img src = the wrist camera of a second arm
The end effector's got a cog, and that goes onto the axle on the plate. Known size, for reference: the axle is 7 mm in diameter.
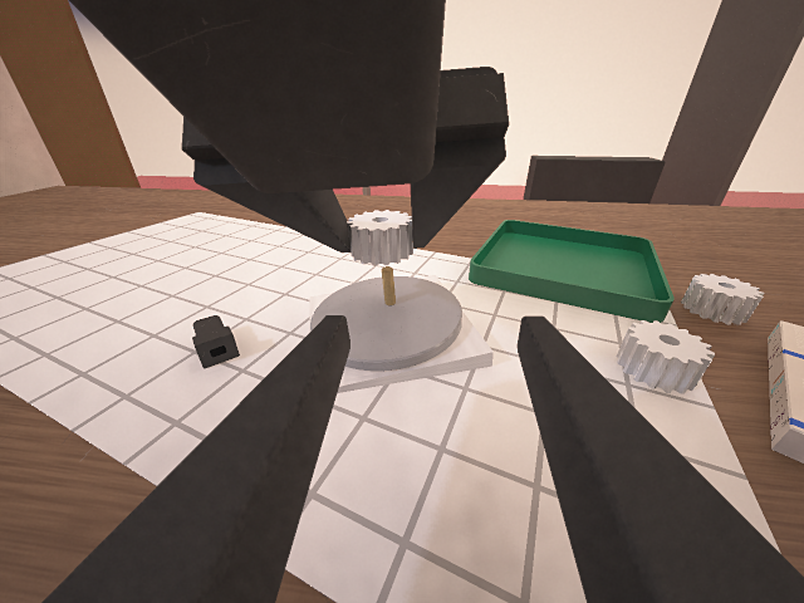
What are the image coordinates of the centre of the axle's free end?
(387, 268)
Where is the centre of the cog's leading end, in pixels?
(382, 252)
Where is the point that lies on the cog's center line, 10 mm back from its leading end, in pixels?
(381, 236)
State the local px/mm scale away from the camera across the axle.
0.7
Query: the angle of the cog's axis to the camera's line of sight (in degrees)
67
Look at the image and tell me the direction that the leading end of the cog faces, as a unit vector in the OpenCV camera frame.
[0.03, 0.85, 0.52]
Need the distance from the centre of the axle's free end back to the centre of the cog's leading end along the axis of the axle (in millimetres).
10.0
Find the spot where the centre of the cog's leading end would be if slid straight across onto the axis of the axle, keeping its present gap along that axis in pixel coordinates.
(385, 252)
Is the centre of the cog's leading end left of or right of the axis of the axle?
left
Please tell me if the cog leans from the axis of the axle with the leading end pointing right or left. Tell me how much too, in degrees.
2° left
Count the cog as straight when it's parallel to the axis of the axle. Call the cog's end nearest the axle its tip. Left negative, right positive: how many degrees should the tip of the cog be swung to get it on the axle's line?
2°
